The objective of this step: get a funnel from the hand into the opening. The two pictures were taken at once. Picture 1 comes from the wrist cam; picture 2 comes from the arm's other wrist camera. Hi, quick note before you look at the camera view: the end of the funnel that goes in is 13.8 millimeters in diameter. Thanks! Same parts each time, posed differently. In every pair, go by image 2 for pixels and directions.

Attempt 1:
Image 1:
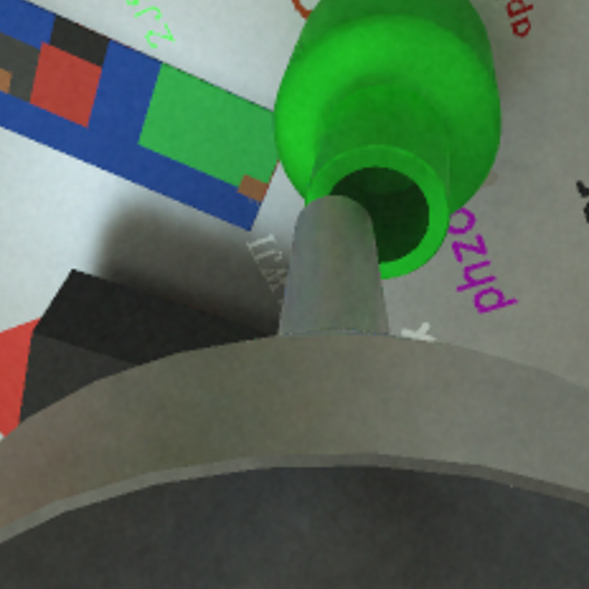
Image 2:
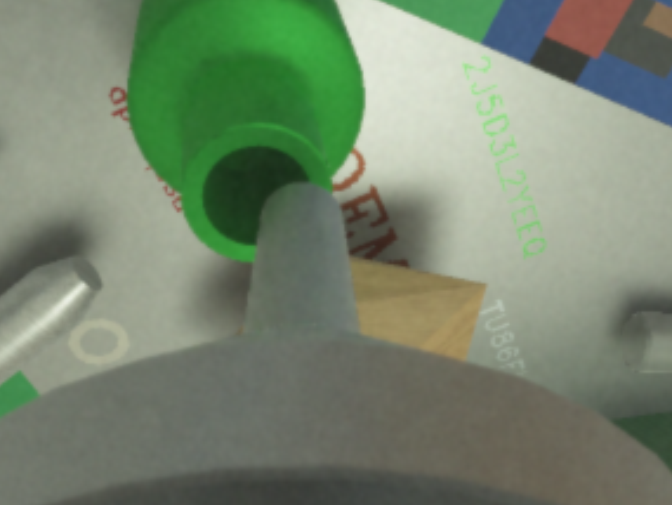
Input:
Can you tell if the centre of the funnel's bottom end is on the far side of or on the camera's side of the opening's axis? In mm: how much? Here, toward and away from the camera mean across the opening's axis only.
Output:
Far side, 1.2 mm
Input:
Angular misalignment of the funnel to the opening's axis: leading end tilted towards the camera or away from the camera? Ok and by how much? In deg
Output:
Away, 0.8°
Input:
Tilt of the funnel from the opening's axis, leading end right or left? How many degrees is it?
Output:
Right, 5.0°
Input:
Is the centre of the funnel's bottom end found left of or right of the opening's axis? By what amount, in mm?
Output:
Right, 5.6 mm
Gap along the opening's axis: 6.1 mm

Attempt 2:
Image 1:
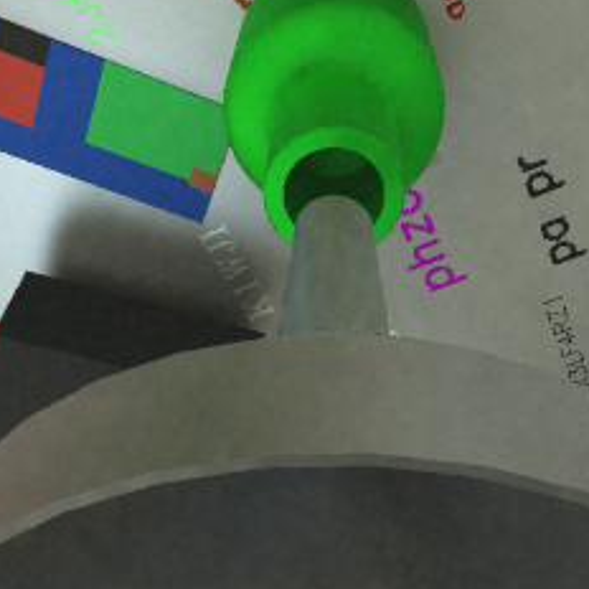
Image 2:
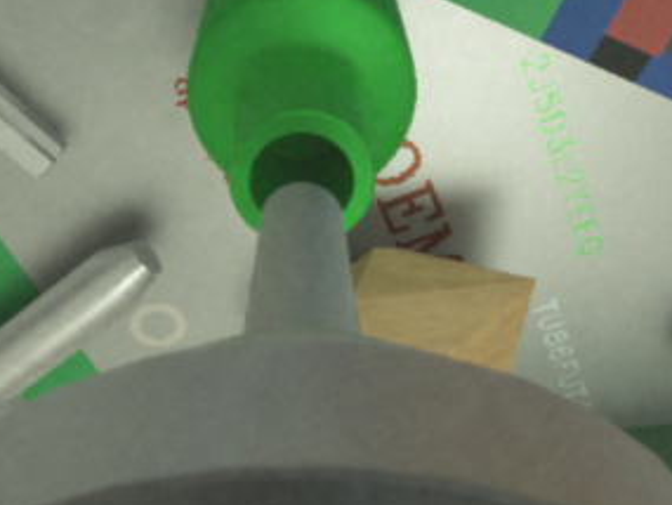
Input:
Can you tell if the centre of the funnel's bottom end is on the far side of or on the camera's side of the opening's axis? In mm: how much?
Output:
0.0 mm
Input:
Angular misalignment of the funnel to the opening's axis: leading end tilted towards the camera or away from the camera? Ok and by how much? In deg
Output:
0.0°
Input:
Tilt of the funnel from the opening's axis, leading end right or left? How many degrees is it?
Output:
0.0°
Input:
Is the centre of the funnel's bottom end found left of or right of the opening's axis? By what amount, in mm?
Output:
0.0 mm
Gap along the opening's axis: 11.2 mm

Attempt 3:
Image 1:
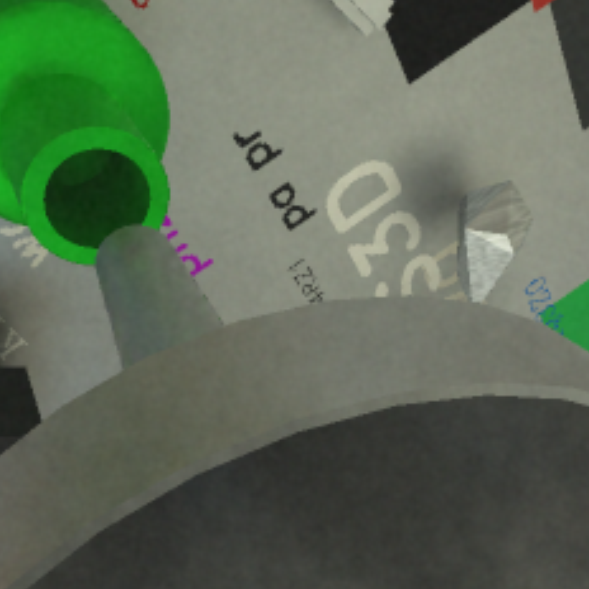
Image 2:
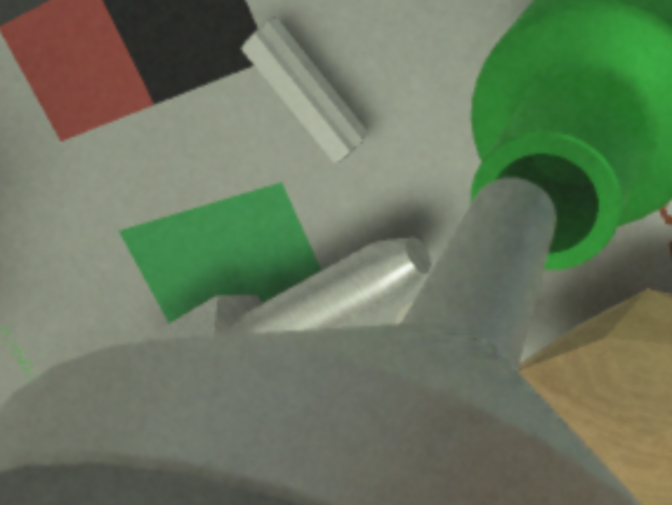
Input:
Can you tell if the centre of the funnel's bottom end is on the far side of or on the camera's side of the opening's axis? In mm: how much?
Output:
Camera's side, 3.4 mm
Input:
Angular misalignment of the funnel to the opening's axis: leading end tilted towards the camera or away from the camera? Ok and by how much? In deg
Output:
Towards, 1.5°
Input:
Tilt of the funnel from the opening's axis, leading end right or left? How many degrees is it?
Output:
Left, 3.5°
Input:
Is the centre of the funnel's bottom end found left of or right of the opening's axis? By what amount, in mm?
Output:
Left, 2.8 mm
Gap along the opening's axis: 12.9 mm

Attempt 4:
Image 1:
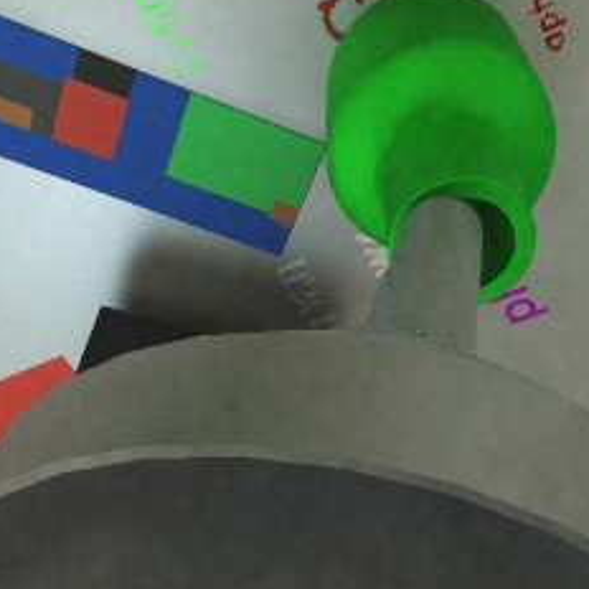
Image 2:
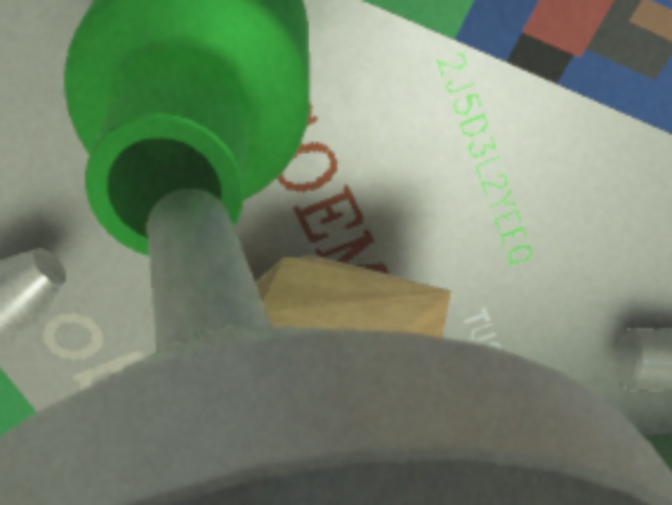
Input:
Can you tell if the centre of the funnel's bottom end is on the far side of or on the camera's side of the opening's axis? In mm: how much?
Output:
Far side, 2.6 mm
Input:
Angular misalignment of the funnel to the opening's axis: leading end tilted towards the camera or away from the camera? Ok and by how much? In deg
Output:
Away, 3.5°
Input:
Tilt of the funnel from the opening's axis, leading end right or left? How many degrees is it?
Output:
Left, 11.0°
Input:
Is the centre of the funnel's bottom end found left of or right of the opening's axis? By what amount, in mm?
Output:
Right, 4.2 mm
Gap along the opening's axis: 2.9 mm
